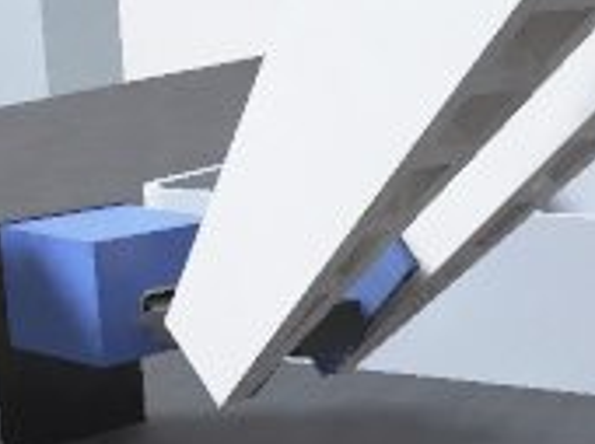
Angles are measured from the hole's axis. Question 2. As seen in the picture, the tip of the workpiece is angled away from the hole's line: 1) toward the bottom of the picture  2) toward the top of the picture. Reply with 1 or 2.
1

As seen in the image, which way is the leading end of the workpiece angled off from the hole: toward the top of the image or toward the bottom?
bottom

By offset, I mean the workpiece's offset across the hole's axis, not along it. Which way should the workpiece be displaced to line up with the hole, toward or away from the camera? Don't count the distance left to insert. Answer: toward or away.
away

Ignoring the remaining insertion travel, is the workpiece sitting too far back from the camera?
No.

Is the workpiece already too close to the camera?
Yes

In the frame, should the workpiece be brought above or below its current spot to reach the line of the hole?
Above
